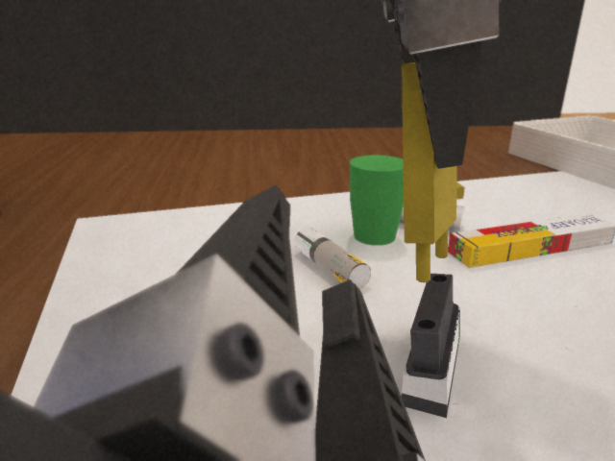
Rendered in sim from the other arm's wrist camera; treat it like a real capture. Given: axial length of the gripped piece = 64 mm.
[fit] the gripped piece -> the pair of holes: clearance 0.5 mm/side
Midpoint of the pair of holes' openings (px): [433, 299]
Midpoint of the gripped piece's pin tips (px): [433, 268]
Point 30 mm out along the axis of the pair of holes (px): [431, 218]
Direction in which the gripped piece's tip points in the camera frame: [0.05, 0.98, 0.18]
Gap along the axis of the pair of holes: 11.9 mm
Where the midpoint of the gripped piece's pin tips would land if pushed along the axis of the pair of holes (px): [434, 299]
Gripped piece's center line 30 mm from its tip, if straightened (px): [430, 183]
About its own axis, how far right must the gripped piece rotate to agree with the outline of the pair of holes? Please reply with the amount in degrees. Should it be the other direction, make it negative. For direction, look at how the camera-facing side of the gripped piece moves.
3
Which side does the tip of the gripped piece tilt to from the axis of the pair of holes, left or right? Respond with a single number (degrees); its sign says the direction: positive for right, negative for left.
-1
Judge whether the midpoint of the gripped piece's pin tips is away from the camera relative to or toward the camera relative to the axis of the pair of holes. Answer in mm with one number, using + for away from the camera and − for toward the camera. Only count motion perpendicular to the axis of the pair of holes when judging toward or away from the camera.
0.4
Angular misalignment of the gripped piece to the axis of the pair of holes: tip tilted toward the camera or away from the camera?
Toward
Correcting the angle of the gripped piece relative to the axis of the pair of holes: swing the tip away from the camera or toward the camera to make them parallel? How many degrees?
Away, 11°
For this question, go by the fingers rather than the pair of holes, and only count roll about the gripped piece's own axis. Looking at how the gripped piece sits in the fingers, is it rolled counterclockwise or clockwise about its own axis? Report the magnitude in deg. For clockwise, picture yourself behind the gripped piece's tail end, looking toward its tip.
Clockwise, 20°
